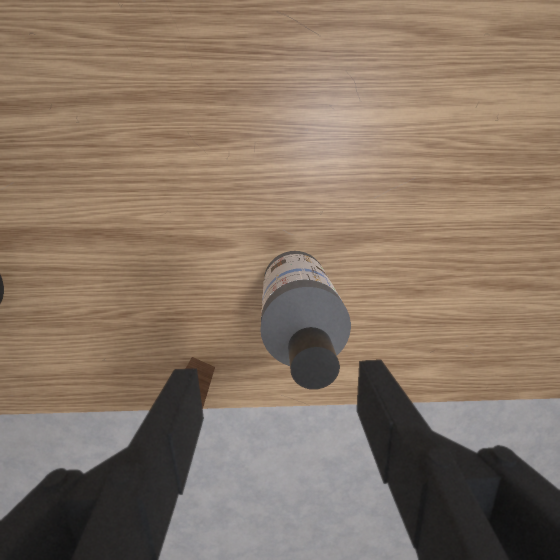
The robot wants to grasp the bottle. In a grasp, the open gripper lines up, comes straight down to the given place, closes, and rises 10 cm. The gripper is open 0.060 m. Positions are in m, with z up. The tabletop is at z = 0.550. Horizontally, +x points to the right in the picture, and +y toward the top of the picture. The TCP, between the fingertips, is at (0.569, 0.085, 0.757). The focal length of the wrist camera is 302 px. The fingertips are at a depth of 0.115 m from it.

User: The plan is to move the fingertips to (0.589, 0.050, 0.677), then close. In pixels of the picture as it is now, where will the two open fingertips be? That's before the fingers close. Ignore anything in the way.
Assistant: (262, 357) and (351, 353)

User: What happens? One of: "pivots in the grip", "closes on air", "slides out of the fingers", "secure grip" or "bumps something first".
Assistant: secure grip

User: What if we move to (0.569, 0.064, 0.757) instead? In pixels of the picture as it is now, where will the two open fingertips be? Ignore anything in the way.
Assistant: (205, 437) and (353, 430)

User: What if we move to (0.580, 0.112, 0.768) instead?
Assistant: (221, 347) and (409, 338)

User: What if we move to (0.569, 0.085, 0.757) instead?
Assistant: (200, 395) and (357, 387)

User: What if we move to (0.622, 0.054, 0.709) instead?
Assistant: (317, 380) and (422, 375)
